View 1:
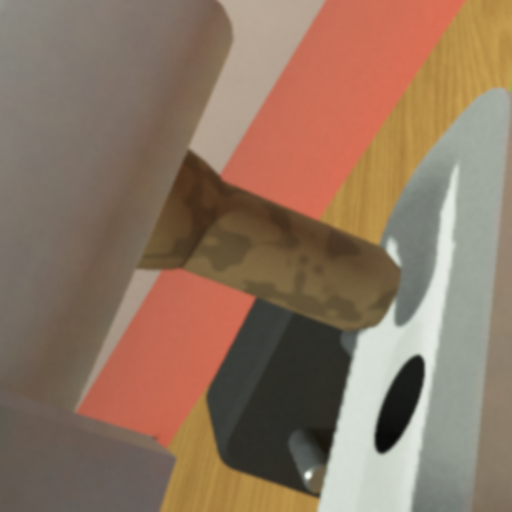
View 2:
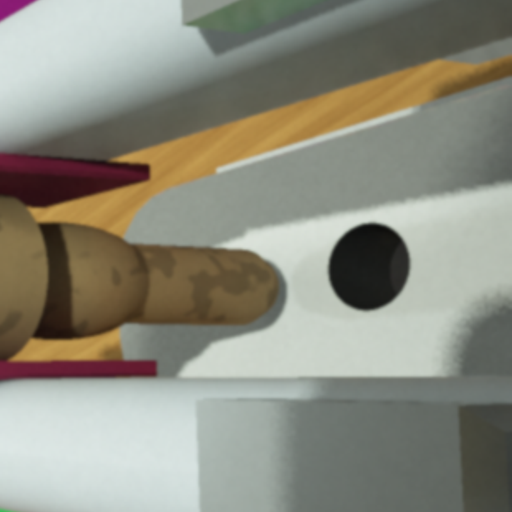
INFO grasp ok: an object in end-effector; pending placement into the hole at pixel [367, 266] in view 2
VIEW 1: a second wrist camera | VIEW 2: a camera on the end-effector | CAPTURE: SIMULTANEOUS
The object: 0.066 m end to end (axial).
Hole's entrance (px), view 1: [399, 403]
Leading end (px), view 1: [384, 296]
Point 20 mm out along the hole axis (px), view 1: [153, 307]
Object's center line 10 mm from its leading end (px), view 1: [276, 253]
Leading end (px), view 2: [254, 287]
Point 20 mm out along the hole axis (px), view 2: [184, 260]
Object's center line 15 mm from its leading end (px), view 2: [130, 283]
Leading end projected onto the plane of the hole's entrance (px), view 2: [276, 288]
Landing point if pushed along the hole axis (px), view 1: [412, 308]
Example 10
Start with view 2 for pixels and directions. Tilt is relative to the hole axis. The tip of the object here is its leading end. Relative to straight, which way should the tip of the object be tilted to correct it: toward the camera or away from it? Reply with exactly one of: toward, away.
toward
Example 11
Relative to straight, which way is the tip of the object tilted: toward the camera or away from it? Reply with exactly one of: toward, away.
away
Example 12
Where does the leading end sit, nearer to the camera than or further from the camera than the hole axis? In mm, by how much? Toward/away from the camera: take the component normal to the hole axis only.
Further, 9.4 mm
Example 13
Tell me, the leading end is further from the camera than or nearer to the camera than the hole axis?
Further
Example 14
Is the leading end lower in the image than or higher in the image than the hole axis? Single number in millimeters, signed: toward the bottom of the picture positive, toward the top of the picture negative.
2.3
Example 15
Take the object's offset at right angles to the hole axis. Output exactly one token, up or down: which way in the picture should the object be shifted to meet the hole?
up
